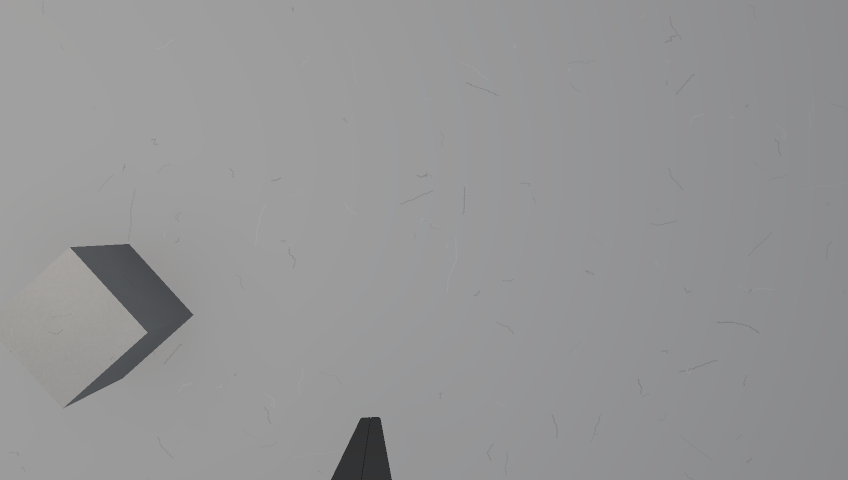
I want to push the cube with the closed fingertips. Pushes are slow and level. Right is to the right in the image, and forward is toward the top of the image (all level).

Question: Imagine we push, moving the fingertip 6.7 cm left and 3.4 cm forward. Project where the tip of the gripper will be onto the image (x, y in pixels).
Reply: (142, 309)

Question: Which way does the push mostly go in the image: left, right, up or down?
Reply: left

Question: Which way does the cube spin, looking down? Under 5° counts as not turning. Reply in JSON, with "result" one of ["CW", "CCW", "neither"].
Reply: {"result": "CCW"}

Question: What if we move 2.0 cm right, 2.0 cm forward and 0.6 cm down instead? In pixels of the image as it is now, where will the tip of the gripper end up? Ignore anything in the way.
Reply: (437, 353)

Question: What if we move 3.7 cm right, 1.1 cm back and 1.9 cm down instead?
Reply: (487, 438)

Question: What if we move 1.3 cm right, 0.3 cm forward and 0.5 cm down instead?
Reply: (414, 408)
